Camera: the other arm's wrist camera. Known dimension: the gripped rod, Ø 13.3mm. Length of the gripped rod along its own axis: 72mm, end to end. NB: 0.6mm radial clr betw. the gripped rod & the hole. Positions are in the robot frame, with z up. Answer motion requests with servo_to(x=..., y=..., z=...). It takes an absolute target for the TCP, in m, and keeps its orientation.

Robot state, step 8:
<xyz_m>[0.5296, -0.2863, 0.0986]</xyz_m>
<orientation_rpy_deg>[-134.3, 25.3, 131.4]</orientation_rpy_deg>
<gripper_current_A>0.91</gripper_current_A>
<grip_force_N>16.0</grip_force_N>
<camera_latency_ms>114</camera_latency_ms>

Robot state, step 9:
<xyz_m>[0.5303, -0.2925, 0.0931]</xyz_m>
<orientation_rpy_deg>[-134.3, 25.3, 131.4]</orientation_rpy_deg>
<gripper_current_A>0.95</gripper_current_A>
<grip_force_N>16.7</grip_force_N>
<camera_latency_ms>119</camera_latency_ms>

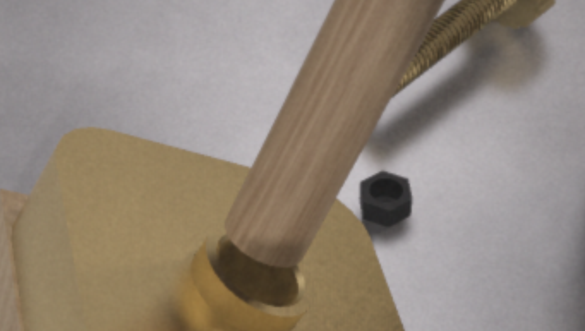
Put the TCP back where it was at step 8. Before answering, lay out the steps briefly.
Now at [0.5303, -0.2925, 0.0931]
Move by [-0.0007, 0.0062, 0.0055]
x: 0.5303 - 0.0007 = 0.5296
y: -0.2925 + 0.0062 = -0.2863
z: 0.0931 + 0.0055 = 0.0986
Answer: servo_to(x=0.5296, y=-0.2863, z=0.0986)
